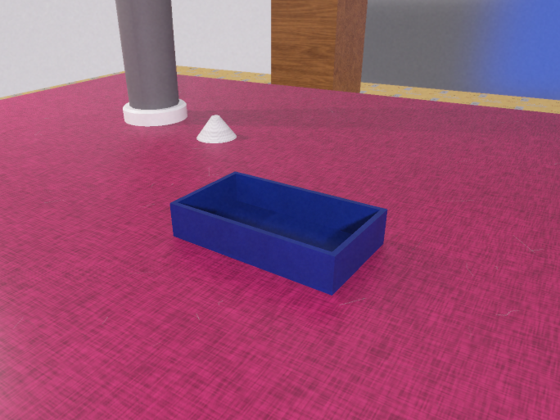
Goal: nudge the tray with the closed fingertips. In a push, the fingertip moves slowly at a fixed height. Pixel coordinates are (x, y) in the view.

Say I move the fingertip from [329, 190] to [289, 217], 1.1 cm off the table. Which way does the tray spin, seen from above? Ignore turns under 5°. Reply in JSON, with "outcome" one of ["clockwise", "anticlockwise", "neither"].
{"outcome": "neither"}
